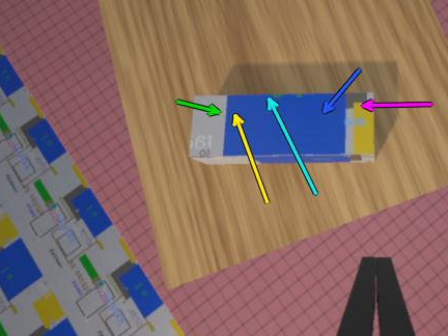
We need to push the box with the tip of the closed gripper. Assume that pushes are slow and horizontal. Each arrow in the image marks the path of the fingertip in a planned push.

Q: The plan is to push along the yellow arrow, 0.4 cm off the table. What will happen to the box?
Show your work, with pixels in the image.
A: The push goes from (267, 202) to (235, 115).
In the image, it goes mostly up.
The center of mass is at (286, 129). Projected to the push's height, it's at (289, 133).
The push's line passes left of the center of mass.
Pushing up, left of the center of mass, turns it clockwise.
Answer: It slides, and turns clockwise by about 30° (seen from above).
